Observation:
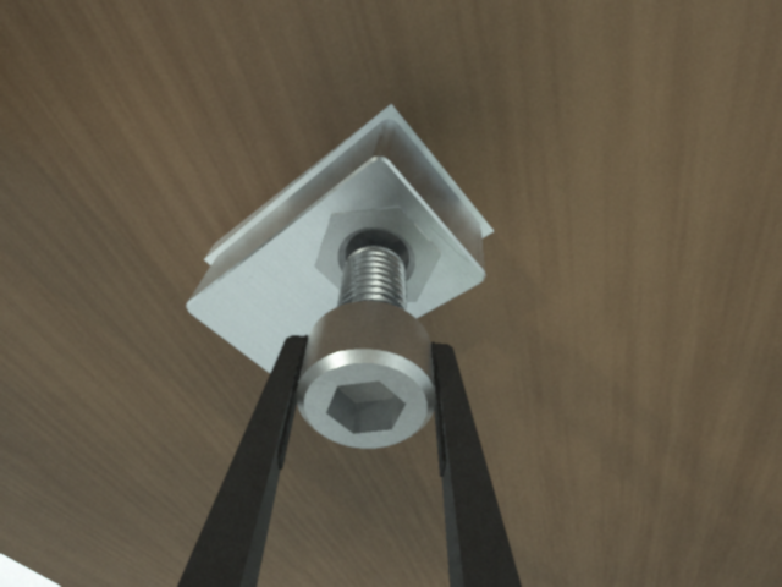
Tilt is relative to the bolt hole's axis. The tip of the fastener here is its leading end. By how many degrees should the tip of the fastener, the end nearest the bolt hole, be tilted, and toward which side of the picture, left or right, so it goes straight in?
4.0° to the right
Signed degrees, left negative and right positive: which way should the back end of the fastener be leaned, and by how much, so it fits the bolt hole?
-4.0°
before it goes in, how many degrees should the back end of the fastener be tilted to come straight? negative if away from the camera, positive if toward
-4.9°
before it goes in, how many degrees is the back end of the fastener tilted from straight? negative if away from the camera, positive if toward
+4.9°
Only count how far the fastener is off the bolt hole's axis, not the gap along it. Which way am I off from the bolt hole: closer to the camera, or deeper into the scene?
Deeper into the scene.
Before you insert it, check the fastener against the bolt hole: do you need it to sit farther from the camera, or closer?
Closer
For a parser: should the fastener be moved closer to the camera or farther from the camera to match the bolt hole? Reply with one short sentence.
It should be moved closer to the camera.
